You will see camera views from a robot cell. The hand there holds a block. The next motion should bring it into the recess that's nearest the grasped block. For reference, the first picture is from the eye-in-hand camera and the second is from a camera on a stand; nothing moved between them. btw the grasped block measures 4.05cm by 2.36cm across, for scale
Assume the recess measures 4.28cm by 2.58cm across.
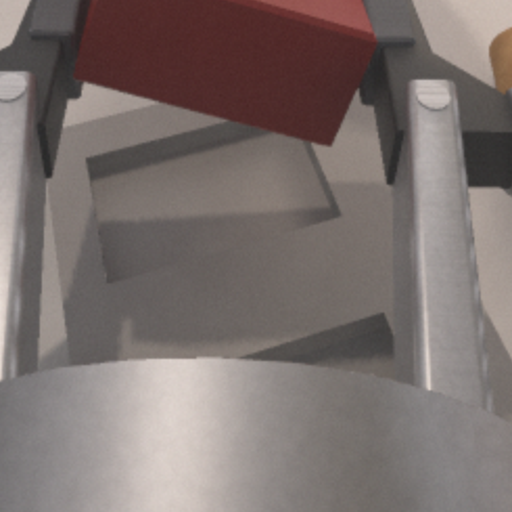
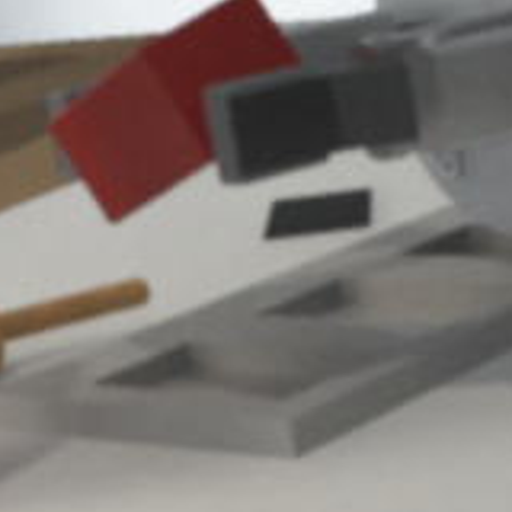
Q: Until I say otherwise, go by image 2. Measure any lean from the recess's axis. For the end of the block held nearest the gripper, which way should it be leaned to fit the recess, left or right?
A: right

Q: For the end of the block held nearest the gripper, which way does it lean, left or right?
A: left

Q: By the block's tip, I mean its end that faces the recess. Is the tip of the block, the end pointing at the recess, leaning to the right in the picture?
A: Yes

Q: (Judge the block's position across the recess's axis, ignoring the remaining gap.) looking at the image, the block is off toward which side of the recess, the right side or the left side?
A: the right side

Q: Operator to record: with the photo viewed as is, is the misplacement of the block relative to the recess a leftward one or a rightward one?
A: Rightward

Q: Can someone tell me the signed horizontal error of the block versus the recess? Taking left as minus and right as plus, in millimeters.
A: +1.7 mm

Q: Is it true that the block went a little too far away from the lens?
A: Yes

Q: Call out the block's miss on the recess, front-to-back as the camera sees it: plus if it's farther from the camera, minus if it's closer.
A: +1.8 mm

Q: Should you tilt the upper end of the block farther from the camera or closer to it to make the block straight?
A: closer
